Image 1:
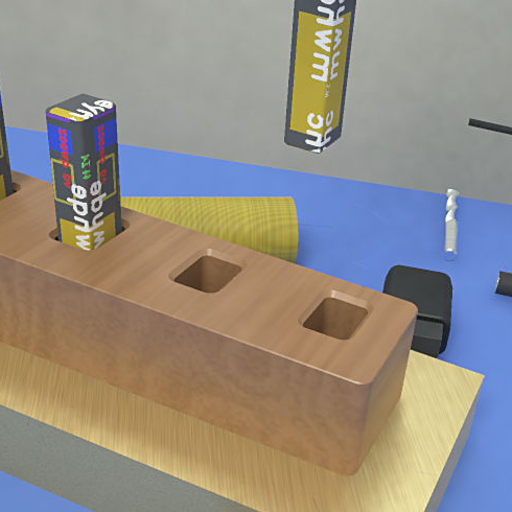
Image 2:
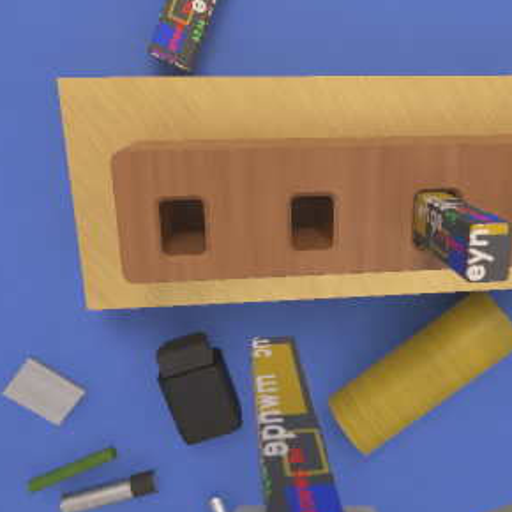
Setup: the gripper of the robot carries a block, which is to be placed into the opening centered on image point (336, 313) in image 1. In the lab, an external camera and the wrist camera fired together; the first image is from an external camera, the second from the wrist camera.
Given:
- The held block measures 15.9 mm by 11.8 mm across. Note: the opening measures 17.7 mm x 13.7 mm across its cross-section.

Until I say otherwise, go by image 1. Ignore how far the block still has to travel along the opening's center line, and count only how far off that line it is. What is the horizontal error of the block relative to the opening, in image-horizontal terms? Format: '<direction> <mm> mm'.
left 12 mm

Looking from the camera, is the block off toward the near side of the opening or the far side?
Far side

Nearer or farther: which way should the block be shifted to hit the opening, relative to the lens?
Nearer
